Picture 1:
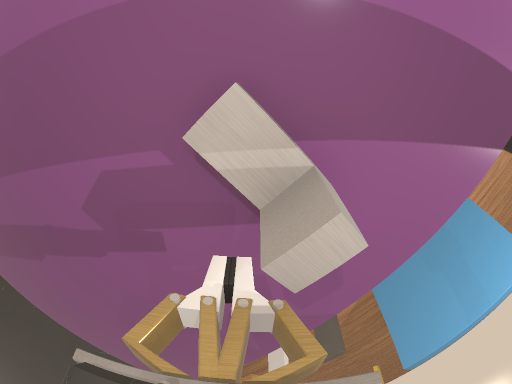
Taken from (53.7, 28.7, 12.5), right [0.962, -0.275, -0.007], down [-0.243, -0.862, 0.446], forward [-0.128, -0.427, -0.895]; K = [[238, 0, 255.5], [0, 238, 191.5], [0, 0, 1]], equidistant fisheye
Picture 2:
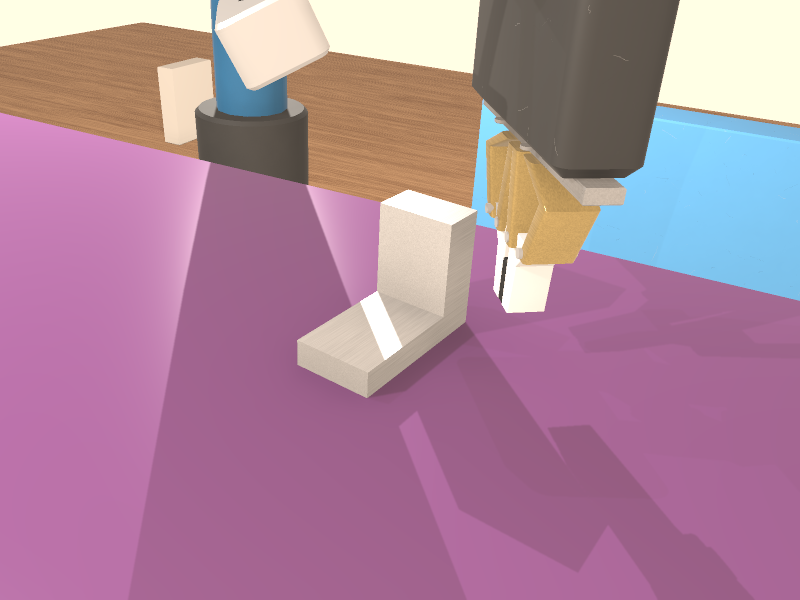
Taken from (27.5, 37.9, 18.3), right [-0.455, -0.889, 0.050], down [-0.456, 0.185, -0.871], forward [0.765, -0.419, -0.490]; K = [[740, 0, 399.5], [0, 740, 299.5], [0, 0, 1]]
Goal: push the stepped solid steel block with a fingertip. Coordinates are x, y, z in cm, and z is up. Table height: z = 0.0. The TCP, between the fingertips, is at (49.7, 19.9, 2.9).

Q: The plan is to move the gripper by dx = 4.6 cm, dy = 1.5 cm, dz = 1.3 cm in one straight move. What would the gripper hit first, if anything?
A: The stepped solid steel block

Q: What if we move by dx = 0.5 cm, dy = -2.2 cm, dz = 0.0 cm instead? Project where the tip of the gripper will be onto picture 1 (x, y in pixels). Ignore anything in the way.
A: (252, 289)

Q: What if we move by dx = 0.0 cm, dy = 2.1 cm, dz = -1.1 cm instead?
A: (221, 226)
